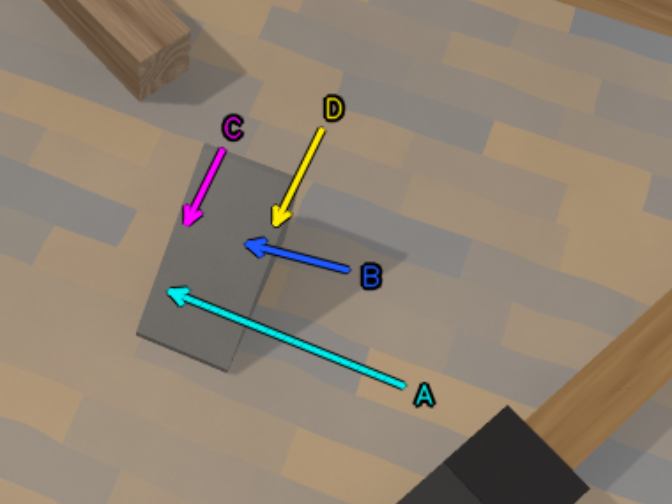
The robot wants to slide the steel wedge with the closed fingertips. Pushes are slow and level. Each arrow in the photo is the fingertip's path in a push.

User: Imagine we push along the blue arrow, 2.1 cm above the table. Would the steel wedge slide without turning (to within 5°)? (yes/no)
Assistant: yes
